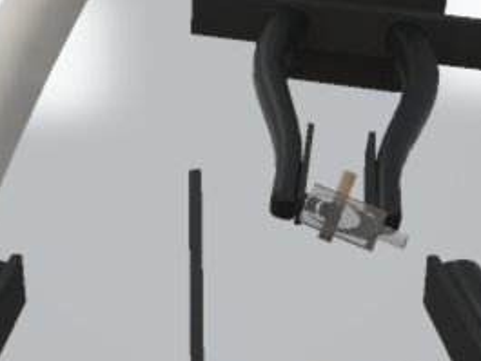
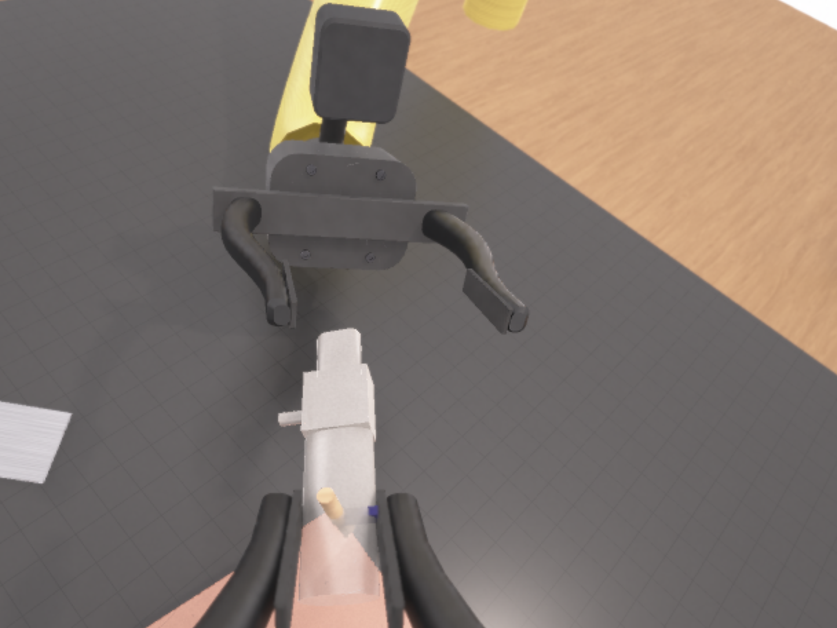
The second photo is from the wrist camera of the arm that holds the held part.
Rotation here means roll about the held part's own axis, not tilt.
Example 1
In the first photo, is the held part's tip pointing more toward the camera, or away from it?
toward

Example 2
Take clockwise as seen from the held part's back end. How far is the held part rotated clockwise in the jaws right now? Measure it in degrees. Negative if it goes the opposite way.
-13.7

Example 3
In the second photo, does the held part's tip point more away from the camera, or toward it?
away
